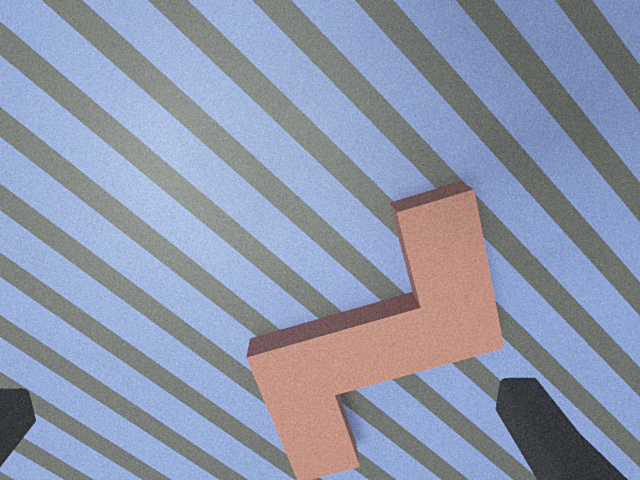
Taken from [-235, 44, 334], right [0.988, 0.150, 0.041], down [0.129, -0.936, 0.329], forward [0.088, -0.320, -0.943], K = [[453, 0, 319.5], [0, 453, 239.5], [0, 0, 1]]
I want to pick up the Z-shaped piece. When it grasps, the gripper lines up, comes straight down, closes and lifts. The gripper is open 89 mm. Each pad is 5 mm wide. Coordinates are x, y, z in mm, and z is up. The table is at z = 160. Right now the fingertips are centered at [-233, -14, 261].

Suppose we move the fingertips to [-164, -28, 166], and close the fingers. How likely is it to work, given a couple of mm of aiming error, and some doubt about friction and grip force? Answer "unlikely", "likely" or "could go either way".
likely

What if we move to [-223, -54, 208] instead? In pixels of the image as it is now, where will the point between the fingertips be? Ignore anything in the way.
[295, 396]

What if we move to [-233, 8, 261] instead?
[284, 298]
